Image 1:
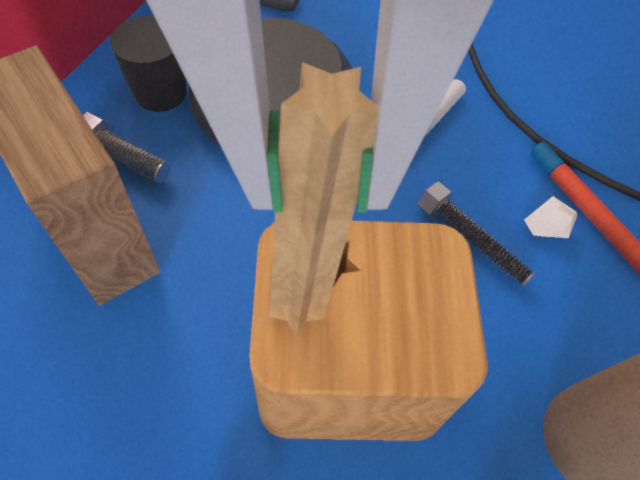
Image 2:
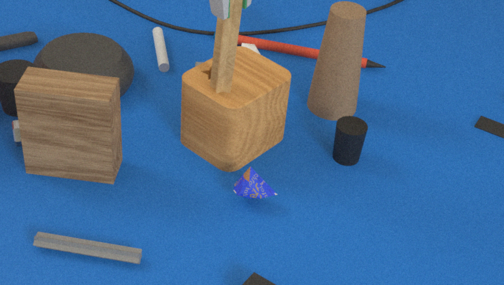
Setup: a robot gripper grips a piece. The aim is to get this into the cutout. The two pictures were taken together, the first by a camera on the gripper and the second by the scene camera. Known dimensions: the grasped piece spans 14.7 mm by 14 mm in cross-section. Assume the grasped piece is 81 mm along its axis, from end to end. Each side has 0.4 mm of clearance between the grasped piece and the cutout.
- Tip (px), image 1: (297, 309)
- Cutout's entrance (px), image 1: (332, 260)
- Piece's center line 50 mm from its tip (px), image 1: (313, 210)
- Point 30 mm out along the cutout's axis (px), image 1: (340, 201)
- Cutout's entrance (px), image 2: (214, 72)
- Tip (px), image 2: (221, 87)
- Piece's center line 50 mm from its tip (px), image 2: (229, 19)
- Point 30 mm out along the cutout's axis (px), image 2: (216, 34)
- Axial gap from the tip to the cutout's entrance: 0.6 mm
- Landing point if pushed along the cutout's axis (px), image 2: (221, 88)
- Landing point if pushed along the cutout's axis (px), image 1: (296, 310)
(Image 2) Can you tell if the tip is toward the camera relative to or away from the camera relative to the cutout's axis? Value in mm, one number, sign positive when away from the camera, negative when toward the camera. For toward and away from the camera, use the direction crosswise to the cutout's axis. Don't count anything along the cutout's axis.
-17.7
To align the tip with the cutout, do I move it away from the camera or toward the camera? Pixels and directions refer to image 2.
Away
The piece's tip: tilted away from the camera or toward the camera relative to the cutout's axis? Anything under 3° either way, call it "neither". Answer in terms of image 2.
neither
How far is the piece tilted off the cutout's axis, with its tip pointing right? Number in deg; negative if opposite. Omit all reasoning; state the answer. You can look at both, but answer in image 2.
-3
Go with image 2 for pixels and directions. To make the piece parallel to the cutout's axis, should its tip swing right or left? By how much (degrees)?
Right, 3°
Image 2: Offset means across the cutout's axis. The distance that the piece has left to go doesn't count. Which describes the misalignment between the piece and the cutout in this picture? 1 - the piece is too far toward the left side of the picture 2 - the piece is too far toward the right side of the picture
2
